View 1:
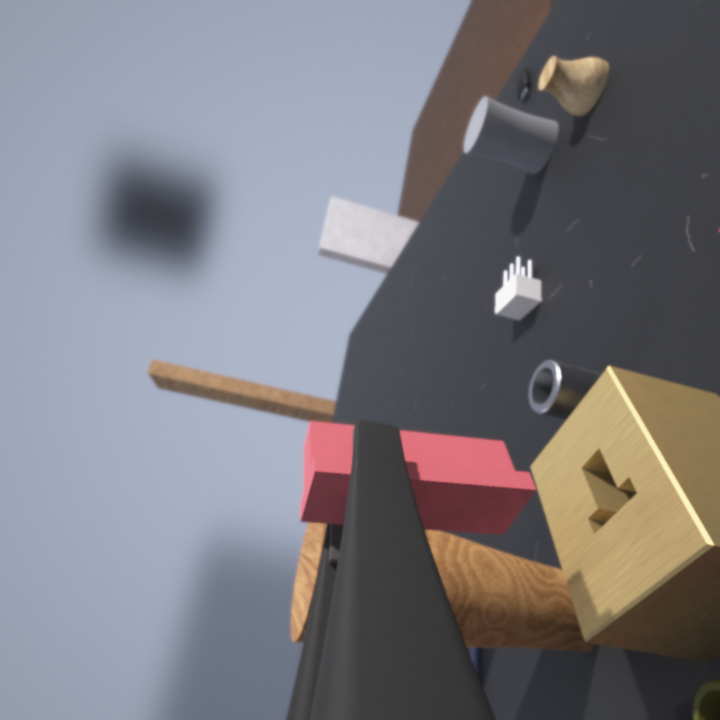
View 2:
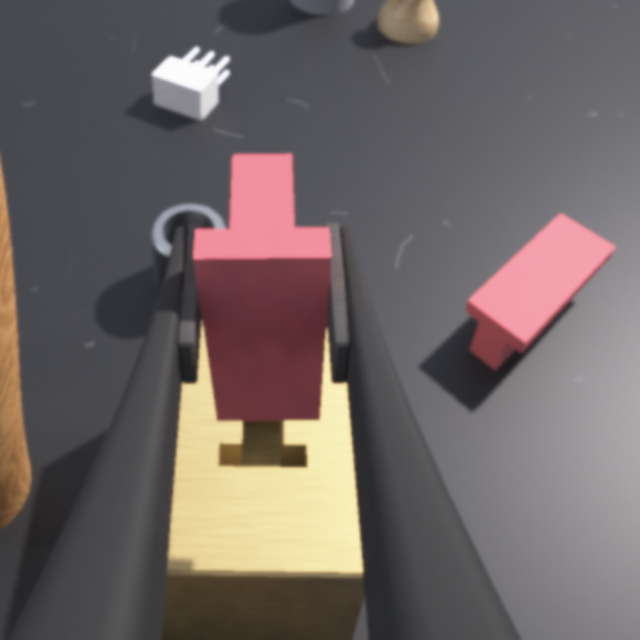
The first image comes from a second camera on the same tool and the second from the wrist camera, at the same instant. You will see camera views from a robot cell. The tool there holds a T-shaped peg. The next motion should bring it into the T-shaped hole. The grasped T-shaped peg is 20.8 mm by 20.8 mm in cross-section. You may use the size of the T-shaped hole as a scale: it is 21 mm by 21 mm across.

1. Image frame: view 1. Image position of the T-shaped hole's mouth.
(601, 484)
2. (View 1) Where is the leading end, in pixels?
(507, 481)
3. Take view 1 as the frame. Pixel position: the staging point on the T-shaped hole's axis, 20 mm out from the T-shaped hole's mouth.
(542, 471)
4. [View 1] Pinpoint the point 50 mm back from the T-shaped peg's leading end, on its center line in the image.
(332, 465)
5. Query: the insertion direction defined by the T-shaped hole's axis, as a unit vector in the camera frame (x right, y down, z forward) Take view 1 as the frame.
[0.96, 0.23, 0.16]
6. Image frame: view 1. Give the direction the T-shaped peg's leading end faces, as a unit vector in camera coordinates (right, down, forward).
[0.97, 0.13, 0.21]
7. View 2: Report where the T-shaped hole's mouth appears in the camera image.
(263, 424)
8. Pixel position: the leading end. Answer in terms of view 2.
(268, 371)
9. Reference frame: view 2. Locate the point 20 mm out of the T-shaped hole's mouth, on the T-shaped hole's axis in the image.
(265, 377)
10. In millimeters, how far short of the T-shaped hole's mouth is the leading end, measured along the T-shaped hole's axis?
33 mm
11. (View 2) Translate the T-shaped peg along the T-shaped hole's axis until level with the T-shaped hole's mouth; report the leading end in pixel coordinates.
(263, 451)
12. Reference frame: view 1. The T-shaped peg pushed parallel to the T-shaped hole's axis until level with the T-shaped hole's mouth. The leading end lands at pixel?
(610, 503)
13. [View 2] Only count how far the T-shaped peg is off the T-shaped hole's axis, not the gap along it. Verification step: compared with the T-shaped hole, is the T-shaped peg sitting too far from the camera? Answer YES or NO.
NO
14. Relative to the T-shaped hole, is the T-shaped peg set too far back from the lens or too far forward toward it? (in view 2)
Too far forward toward the lens, 7 mm.
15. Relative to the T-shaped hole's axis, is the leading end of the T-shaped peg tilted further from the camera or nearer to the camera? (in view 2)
Further
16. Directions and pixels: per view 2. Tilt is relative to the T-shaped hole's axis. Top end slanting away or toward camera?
toward
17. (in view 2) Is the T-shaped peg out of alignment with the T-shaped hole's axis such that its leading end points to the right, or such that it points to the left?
Right
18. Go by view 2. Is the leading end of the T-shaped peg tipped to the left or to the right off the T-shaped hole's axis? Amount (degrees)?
Right, 3°
